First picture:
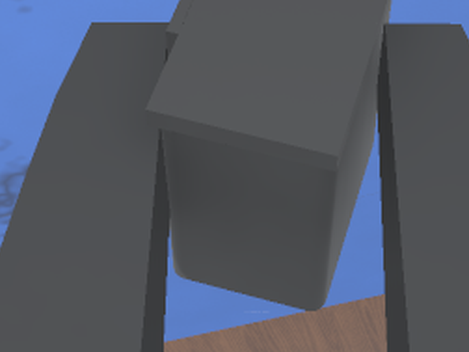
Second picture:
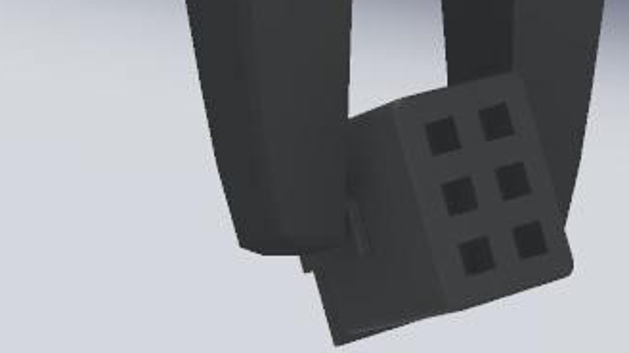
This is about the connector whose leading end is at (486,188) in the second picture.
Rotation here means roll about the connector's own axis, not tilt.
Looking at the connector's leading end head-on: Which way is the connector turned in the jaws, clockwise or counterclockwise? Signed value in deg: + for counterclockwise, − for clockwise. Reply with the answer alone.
16
